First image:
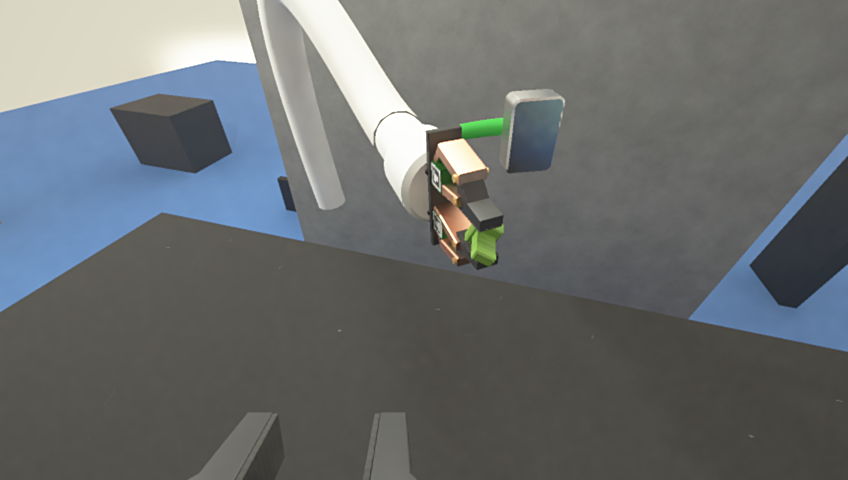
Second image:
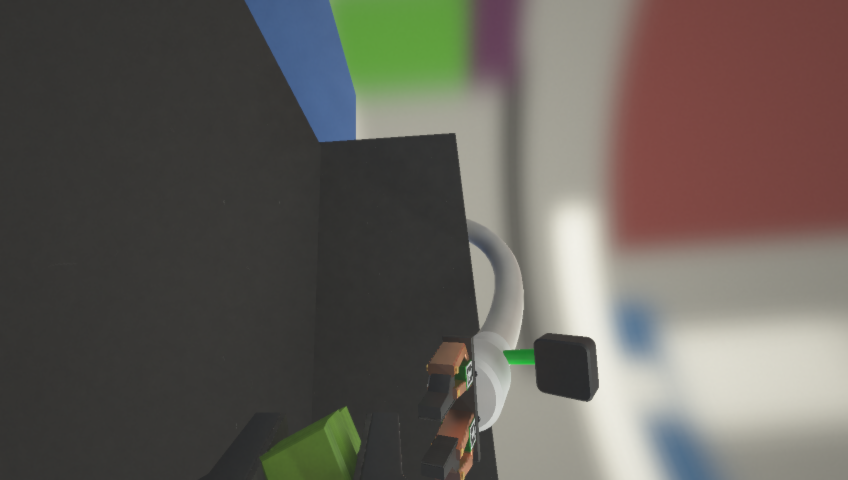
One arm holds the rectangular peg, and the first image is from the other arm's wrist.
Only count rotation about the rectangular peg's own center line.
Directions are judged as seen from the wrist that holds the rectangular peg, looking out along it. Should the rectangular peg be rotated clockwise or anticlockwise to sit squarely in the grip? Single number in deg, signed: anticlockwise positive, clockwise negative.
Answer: -27.3
